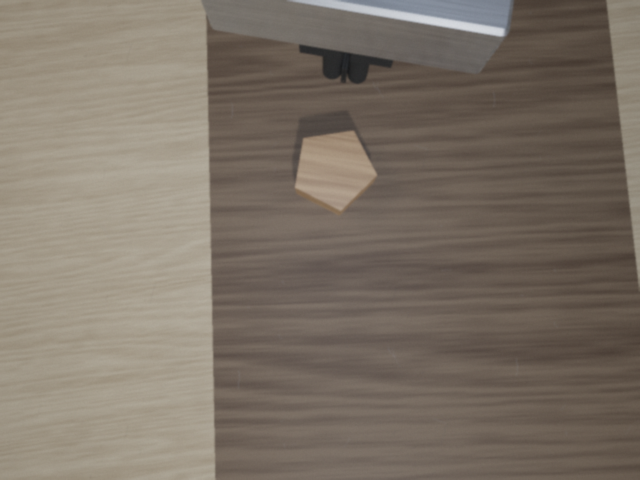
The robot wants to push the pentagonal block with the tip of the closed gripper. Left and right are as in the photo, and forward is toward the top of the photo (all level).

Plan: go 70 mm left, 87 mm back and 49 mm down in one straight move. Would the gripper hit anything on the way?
No.
